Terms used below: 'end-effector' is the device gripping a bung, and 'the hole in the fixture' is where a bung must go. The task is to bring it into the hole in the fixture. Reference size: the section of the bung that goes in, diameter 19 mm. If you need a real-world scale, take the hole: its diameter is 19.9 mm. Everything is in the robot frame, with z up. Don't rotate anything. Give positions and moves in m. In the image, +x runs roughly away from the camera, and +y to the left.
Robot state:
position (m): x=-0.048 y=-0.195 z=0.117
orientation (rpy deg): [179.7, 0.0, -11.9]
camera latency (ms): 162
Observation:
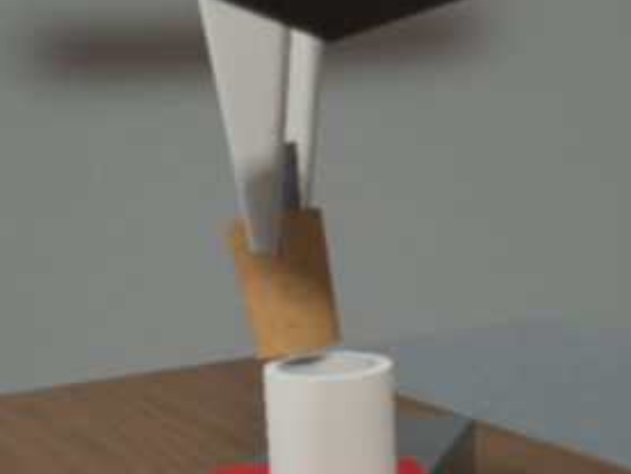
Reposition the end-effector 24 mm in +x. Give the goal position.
x=-0.024 y=-0.195 z=0.117
